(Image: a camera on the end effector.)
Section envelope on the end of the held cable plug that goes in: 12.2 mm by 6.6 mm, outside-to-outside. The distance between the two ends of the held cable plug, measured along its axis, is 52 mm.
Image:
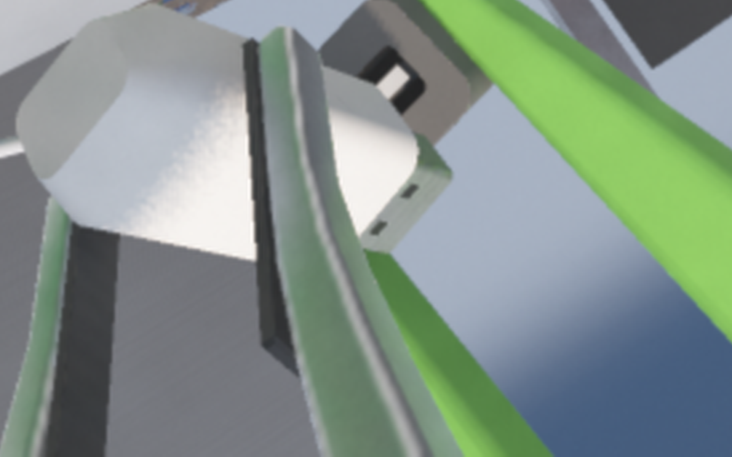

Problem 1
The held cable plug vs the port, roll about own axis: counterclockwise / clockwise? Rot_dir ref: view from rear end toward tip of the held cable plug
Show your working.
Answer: Across its tip, its midline runs from (371, 233) to (440, 153)
Matched to the port, that would run from (369, 230) to (442, 157)
So it's rolled about 4° counterclockwise
Answer: Counterclockwise
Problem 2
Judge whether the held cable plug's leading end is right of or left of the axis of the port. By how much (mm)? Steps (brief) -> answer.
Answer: Tip at (405, 193), port at (374, 99)
Gap along the axis ≈ 10.7 mm
Pushed straight in, it lands at (428, 170)
Its miss has a component of 52.7 px right
Scale that way ≈ 8.14 px/mm
Offset = 52.7 / 8.14 = 6.5 mm
Answer: 6.5 mm right
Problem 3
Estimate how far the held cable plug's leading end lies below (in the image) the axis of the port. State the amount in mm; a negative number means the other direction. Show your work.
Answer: Tip at (405, 193), port at (374, 99)
Gap along the axis ≈ 10.7 mm
Pushed straight in, it lands at (428, 170)
Its miss has a component of 65.3 px down in the image
Scale that way ≈ 8.63 px/mm
Offset = 65.3 / 8.63 = 7.6 mm
Answer: 7.6
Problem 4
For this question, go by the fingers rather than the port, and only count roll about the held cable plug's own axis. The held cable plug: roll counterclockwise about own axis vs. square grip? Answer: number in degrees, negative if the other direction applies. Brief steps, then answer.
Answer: Across its tip, its midline runs from (371, 233) to (440, 153)
Square in the fingers, that would run from (365, 223) to (446, 163)
So it's rolled about 13° counterclockwise
Answer: 13
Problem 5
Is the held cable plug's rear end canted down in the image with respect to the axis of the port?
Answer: No
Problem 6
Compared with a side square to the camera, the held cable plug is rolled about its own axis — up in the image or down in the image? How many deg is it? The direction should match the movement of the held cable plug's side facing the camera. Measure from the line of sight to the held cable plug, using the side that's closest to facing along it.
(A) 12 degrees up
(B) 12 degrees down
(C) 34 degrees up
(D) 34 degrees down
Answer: D
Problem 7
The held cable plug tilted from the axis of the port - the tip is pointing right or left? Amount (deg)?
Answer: 20 degrees right
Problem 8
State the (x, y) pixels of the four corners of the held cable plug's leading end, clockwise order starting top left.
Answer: (423, 131), (457, 176), (387, 257), (355, 210)
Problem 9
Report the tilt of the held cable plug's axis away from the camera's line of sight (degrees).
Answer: 34
